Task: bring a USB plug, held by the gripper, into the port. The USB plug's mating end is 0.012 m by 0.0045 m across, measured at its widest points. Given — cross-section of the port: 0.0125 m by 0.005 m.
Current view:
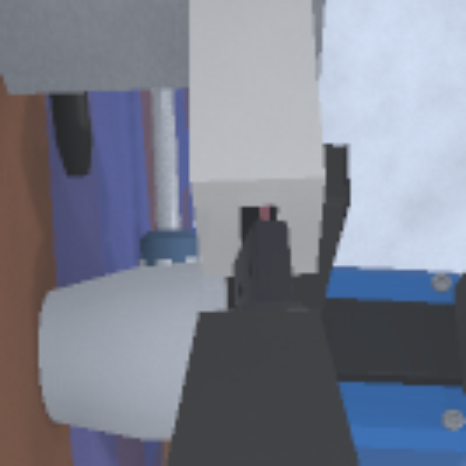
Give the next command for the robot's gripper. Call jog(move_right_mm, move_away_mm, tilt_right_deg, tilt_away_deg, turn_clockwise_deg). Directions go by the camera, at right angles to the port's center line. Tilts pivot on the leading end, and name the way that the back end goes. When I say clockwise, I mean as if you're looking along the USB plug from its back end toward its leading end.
jog(0.0, 0.0, -2, -2, -16)

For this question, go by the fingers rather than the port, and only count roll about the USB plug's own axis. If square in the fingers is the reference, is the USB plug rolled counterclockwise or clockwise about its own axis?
clockwise

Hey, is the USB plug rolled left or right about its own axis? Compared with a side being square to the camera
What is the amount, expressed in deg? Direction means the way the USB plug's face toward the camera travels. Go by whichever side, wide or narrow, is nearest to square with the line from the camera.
right, 17.2 degrees
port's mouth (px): (258, 231)
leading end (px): (259, 242)
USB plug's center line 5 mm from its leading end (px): (261, 275)
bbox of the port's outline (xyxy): [239, 205, 277, 256]
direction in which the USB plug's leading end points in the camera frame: [-0.06, -0.92, 0.39]
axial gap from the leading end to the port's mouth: 2 mm
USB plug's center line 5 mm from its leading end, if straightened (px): (260, 275)
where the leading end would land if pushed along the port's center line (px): (258, 231)
